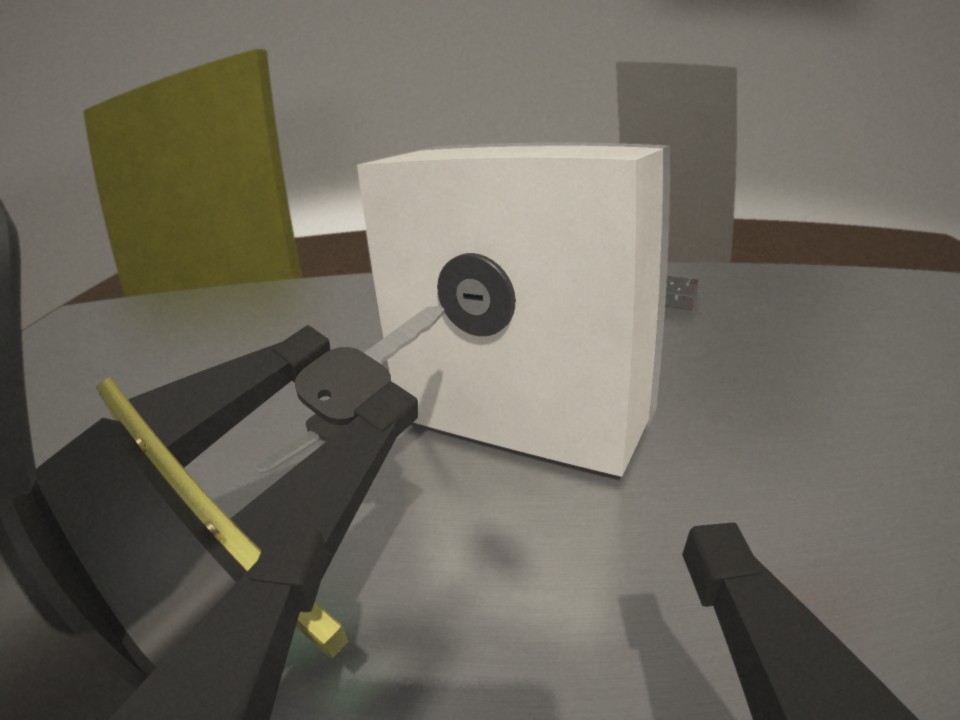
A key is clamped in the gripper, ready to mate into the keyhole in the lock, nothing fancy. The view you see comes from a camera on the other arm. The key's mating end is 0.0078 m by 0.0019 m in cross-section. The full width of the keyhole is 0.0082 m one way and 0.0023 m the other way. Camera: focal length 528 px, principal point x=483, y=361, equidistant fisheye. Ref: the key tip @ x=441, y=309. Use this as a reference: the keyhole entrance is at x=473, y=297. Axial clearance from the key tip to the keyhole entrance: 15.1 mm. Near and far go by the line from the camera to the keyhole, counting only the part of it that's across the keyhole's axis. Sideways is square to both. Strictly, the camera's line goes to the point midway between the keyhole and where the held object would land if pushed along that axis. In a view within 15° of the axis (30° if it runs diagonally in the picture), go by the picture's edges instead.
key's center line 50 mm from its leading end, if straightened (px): x=341, y=377
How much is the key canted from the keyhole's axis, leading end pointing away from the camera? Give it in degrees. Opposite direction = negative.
-11
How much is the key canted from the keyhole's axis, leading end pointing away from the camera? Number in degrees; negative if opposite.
-11
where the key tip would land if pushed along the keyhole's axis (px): x=464, y=294
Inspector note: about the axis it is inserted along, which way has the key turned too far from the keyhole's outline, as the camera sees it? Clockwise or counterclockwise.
clockwise
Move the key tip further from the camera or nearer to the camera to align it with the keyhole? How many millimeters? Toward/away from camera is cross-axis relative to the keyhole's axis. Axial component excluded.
nearer, 2.5 mm
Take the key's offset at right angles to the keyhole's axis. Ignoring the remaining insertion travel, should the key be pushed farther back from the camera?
No.
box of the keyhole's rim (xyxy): [462, 292, 483, 301]
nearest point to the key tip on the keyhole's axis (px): x=450, y=312
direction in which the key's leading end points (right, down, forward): [0.58, -0.53, 0.62]
